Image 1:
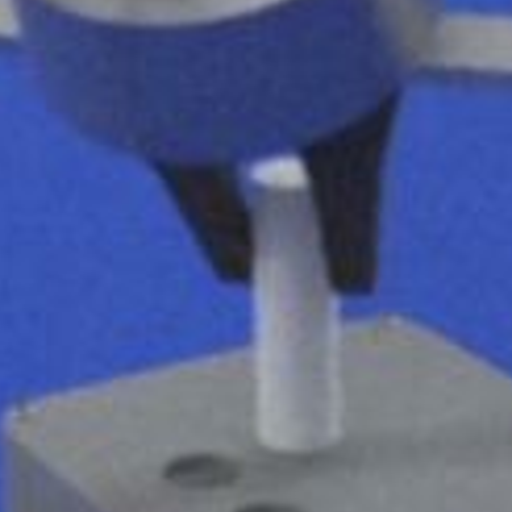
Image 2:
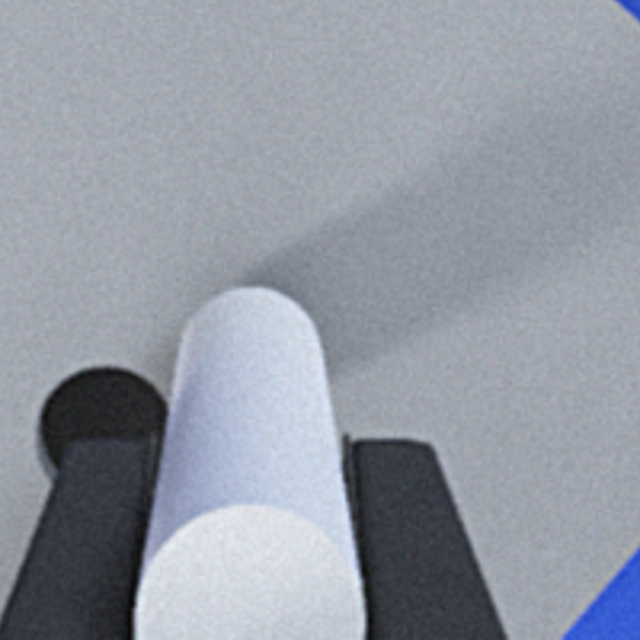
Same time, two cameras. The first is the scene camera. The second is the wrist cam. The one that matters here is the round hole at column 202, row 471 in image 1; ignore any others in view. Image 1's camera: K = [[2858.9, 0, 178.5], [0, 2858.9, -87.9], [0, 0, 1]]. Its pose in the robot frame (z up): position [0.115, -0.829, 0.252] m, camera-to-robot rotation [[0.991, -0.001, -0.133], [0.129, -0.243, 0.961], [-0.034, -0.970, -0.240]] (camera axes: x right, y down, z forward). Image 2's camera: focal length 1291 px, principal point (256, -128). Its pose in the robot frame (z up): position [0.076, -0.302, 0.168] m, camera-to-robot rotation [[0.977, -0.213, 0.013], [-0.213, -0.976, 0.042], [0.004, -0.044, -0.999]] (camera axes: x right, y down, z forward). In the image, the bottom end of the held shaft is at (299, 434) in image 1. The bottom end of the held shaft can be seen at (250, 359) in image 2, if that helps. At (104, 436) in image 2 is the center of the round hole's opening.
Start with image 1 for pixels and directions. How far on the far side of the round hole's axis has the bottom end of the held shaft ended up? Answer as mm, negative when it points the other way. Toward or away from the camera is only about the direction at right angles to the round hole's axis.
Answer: 4.1

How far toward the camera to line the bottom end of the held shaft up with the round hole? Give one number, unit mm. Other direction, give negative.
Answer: 4.1
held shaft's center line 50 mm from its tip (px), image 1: (292, 176)
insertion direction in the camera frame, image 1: [0.03, 0.97, 0.24]
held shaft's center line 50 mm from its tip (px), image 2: (250, 616)
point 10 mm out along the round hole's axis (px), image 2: (93, 476)
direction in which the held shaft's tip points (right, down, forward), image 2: [0.00, 0.04, 1.00]
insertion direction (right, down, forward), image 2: [0.00, 0.04, 1.00]
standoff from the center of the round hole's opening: 4.9 mm
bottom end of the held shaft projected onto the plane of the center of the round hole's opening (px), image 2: (250, 344)
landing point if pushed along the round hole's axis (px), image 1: (299, 459)

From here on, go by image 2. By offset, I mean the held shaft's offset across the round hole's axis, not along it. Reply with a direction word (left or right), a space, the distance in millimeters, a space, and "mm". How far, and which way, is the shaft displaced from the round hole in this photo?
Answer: right 13.9 mm

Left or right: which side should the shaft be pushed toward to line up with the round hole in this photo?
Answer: left
